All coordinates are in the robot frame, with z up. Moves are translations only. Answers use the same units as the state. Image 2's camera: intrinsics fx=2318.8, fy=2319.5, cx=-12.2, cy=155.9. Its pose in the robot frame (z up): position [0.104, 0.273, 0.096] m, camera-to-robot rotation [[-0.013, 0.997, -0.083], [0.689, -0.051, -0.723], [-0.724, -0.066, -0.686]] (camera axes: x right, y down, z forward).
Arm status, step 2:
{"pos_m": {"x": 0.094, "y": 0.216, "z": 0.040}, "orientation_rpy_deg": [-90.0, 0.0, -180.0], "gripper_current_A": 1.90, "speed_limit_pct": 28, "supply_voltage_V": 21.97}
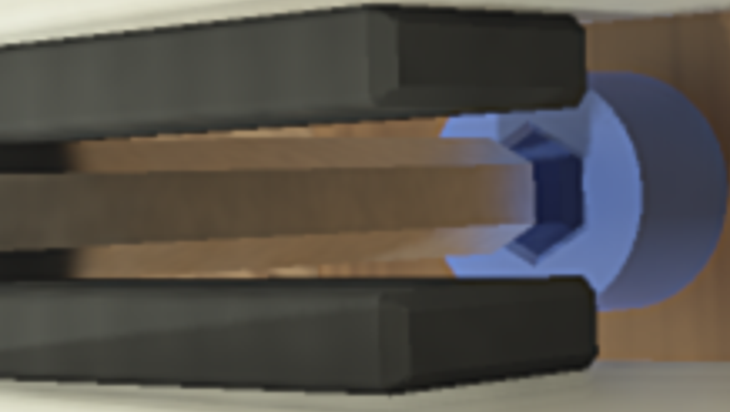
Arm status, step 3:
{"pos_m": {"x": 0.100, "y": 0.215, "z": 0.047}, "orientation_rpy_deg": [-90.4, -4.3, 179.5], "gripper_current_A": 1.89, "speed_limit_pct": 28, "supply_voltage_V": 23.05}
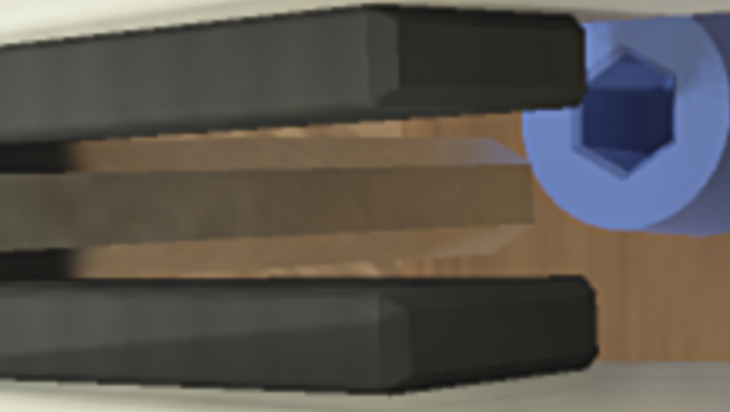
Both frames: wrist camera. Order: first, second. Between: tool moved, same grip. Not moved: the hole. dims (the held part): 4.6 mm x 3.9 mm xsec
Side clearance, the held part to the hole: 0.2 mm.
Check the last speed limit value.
28%
